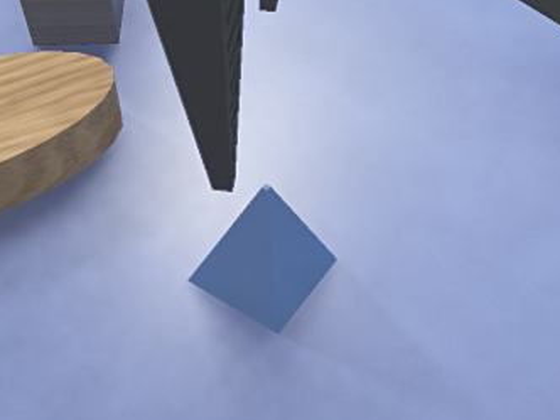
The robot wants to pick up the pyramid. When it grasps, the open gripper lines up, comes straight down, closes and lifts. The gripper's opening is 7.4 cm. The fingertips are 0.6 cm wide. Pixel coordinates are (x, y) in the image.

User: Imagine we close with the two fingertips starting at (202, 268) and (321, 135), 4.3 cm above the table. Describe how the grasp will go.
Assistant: It's held firmly, and lifts cleanly.
